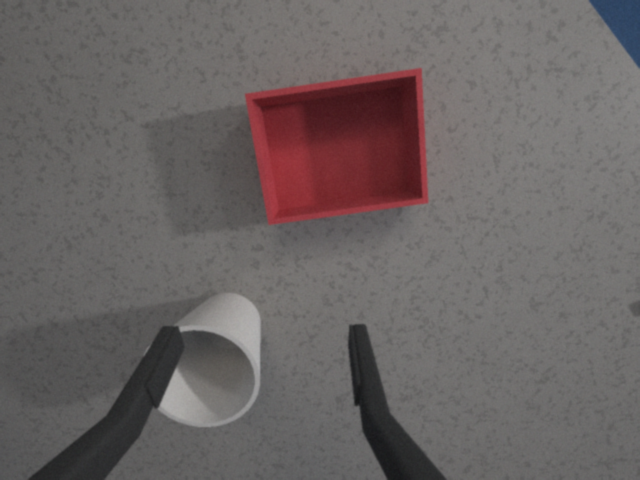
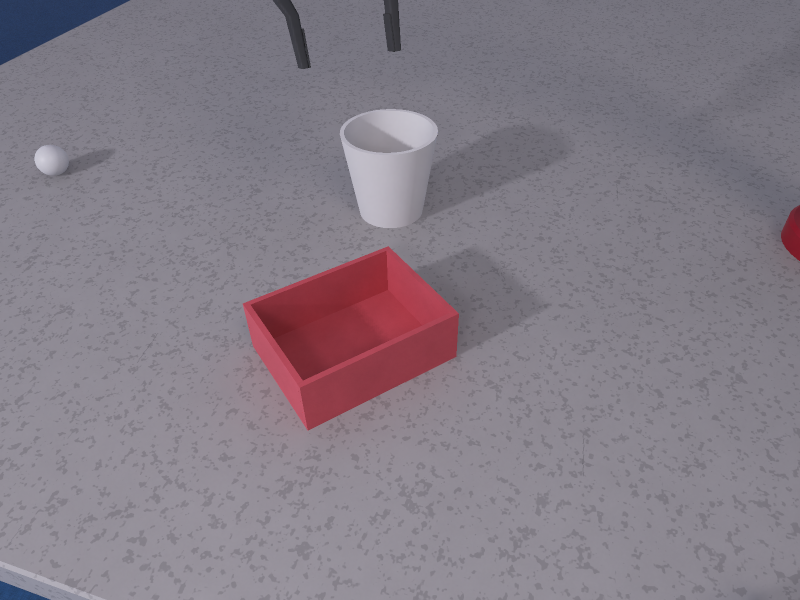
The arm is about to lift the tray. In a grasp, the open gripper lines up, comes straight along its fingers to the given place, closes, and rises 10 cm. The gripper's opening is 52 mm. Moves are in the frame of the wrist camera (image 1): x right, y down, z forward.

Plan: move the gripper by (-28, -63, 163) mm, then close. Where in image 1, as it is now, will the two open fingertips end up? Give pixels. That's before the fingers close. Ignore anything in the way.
(231, 198) and (295, 198)

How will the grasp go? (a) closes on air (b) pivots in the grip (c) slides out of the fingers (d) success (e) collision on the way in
e

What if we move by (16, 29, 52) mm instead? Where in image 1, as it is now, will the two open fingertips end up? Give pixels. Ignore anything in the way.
(262, 366) and (372, 364)

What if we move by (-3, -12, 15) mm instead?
(190, 289) and (335, 288)

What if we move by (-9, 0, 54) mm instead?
(211, 303) and (320, 302)
